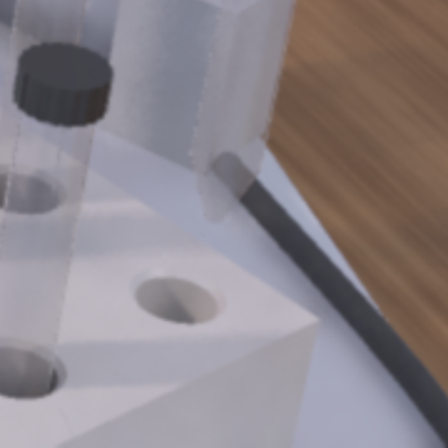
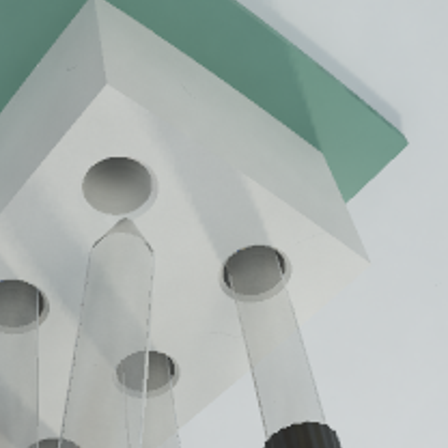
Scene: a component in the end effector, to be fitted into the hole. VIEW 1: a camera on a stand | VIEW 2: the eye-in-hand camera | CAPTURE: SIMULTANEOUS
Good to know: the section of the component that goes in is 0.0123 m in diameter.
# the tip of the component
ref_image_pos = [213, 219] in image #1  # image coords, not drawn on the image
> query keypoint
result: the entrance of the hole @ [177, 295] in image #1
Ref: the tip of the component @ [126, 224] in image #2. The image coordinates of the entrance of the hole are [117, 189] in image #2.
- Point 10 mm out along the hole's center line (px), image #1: [186, 248]
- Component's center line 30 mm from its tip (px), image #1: [246, 61]
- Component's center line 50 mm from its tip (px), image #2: [103, 416]
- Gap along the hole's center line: 17.2 mm
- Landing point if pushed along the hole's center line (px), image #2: [119, 175]
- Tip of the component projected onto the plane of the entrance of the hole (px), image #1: [197, 301]
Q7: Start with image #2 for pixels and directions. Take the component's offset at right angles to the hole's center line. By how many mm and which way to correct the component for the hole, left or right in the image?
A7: 0.8 mm left
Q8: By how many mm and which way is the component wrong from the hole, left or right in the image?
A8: 0.8 mm right
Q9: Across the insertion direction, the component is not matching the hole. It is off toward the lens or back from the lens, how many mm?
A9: Toward the lens, 3.5 mm.
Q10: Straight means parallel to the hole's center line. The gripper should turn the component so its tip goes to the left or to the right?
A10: So the tip goes to the left.
